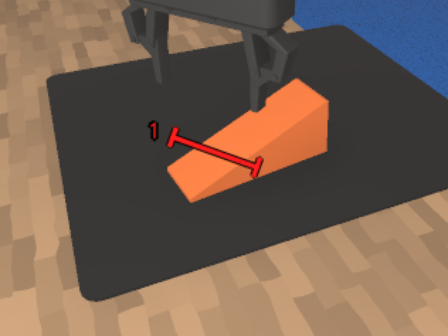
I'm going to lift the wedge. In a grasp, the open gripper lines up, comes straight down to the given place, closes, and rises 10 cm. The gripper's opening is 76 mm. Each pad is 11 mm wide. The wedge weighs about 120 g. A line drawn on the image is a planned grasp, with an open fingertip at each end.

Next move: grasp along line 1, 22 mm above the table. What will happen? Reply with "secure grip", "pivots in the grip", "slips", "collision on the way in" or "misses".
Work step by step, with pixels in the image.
Open fingertips: (172, 137) and (256, 167)
Way in: clear.
Between the pads: nothing. They close 3 mm short of it.
Answer: misses
